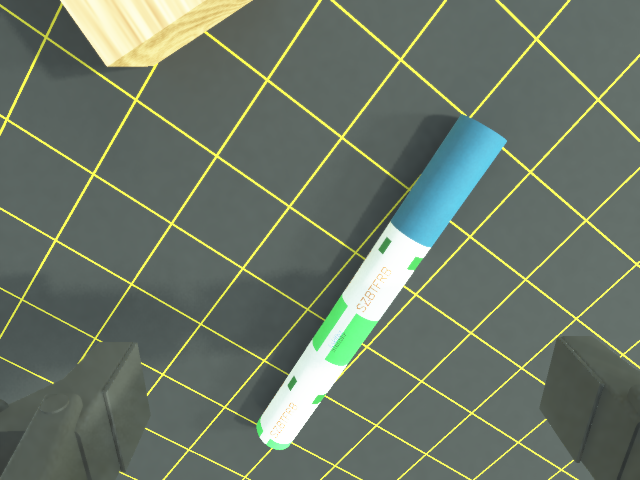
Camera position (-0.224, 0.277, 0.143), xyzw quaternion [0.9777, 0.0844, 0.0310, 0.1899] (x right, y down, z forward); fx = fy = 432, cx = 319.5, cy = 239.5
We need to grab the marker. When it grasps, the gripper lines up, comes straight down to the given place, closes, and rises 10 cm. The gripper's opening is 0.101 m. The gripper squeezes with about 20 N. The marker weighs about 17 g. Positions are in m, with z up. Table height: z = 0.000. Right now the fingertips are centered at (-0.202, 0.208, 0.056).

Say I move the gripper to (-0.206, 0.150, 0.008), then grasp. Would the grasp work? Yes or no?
Yes

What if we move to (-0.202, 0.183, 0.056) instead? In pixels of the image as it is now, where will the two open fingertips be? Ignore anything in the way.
(142, 454) and (513, 447)

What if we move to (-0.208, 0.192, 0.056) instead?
(117, 426) and (501, 419)
